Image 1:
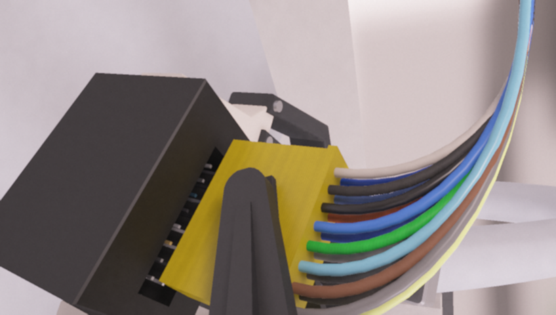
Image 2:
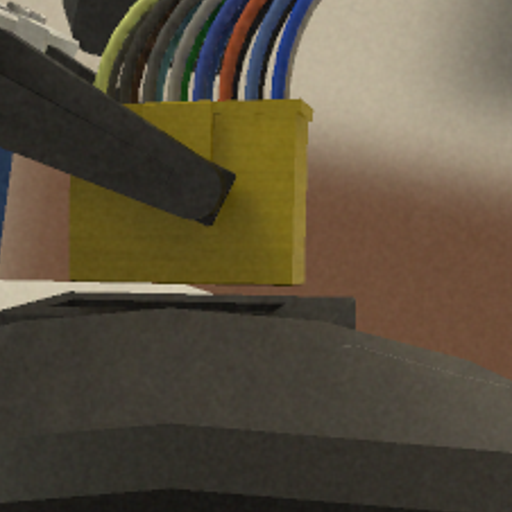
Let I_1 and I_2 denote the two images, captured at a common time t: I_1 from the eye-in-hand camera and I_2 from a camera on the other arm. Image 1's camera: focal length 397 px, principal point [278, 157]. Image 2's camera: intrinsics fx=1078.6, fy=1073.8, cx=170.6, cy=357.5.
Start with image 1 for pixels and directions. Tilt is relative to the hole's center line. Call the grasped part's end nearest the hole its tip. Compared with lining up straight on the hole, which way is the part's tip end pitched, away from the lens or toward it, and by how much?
Away from the lens, 4°

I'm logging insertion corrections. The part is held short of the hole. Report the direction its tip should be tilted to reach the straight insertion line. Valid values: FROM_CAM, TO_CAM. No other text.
TO_CAM

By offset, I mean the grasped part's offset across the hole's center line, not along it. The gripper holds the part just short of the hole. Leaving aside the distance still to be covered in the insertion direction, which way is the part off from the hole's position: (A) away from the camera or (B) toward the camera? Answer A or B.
A

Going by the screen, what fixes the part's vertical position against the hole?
Bring it lower

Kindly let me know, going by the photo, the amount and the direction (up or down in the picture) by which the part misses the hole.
Up, 3 mm

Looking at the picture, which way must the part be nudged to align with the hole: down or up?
Down

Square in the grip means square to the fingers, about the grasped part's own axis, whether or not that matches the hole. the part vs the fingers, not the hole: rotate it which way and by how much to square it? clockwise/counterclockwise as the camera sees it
counterclockwise, 4°
